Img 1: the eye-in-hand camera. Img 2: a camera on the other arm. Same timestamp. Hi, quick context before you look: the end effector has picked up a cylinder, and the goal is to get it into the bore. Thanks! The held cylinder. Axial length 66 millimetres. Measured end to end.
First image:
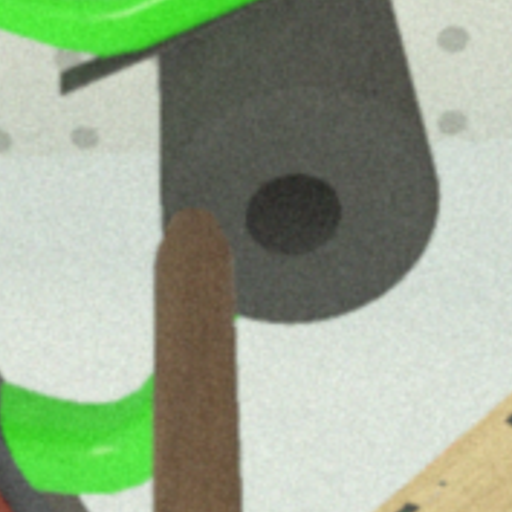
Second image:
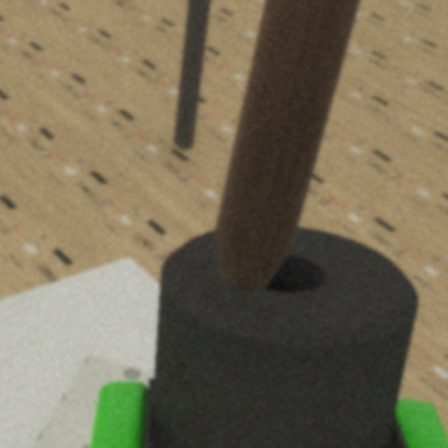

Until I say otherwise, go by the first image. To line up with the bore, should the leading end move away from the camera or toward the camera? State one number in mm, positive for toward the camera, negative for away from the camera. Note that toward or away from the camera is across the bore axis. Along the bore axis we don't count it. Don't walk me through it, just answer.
-2.6
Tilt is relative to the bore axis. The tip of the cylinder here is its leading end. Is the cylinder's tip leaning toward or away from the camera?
It's leaning toward the camera.
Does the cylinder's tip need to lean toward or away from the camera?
It needs to lean away from the camera.
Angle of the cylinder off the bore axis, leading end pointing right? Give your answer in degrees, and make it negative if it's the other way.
1
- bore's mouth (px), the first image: (293, 215)
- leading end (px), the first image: (193, 226)
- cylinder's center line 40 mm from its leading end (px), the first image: (197, 499)
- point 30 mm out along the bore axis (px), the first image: (314, 379)
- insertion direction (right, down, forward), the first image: [0.02, -0.70, 0.71]
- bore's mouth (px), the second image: (282, 272)
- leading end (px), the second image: (244, 276)
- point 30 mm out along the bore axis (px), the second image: (314, 31)
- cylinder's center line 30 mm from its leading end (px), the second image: (308, 16)
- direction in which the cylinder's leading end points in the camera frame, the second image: [-0.17, 0.83, 0.53]
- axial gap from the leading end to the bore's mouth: 4.0 mm
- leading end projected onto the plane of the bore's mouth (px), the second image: (240, 307)
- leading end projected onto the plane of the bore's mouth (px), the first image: (192, 207)
